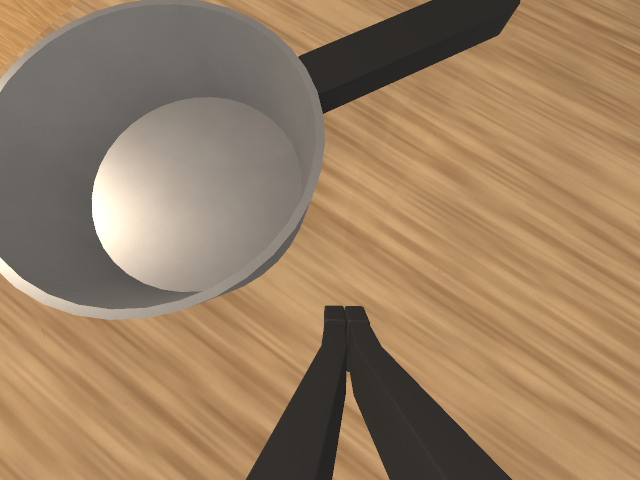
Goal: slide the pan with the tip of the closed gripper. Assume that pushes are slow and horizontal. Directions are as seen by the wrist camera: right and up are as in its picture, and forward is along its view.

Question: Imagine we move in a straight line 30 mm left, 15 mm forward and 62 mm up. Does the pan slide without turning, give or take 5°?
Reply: No.

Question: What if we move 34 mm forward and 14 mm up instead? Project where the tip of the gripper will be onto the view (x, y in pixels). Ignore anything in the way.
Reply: (338, 282)

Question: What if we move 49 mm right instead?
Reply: (465, 328)

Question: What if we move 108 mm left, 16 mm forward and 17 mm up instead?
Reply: (105, 281)

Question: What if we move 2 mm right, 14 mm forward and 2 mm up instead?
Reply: (344, 315)

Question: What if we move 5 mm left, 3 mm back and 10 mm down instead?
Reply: (331, 356)
